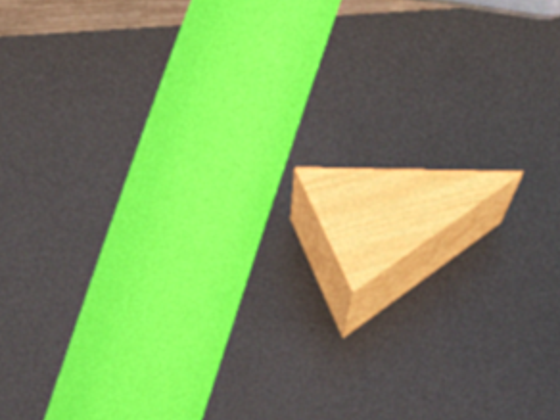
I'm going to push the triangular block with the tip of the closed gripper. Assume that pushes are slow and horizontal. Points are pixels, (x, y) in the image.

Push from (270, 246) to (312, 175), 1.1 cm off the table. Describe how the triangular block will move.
It slides, and turns clockwise by about 25° (seen from above).
